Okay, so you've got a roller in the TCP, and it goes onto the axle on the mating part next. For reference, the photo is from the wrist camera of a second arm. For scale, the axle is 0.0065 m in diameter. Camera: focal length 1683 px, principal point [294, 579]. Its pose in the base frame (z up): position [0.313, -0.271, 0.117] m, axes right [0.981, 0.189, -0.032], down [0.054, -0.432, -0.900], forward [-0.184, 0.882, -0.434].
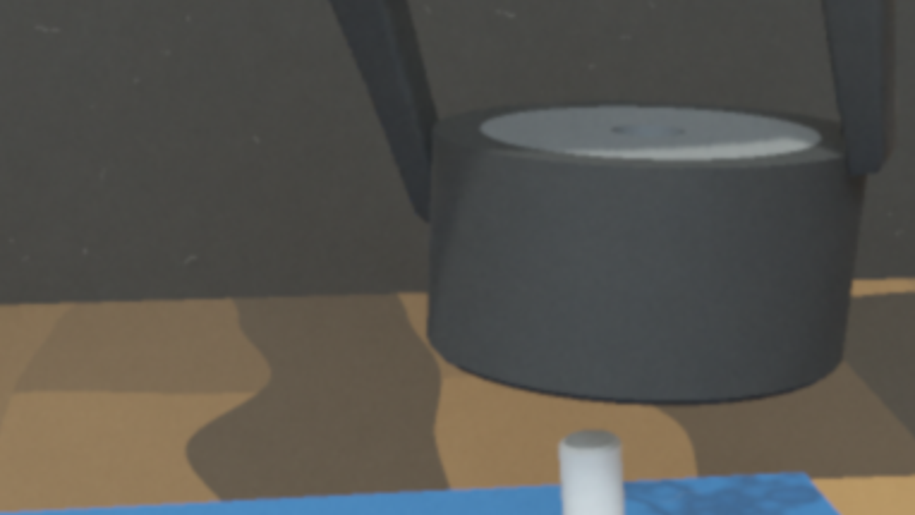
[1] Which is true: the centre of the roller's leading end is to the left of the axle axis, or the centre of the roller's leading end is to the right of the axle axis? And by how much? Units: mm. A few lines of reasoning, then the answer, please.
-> Leading end at [630, 346], axle at [589, 439]
Gap along the axis ≈ 9.6 mm
Pushed straight on, it lands at [633, 432]
Its miss has a component of 44.2 px right
Scale that way ≈ 9.61 px/mm
Offset = 44.2 / 9.61 = 4.6 mm
=> 4.6 mm right
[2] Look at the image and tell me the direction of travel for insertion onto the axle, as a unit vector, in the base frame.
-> [0.09, 0.01, -1.00]
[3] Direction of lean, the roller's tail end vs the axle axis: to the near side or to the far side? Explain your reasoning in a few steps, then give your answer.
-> If it were straight, the roller would be seen about 71° from end-on
It's seen about 75° from end-on
Its tail end leans 75 - 71 = 4° to the far side, so its leading end points to the near side
=> far side
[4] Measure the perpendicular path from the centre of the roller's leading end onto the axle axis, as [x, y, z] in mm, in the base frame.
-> [-4.5, -1.3, -0.4]
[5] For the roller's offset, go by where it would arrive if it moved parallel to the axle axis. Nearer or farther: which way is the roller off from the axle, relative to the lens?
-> Farther
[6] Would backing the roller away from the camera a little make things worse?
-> Yes
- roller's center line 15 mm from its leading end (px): [642, 200]
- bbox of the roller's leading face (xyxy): [428, 296, 841, 408]
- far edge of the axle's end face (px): [589, 429]
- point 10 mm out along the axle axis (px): [585, 349]
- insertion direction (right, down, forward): [0.12, 0.90, 0.43]
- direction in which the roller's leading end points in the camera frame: [0.00, 0.92, 0.40]
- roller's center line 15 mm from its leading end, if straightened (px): [624, 202]
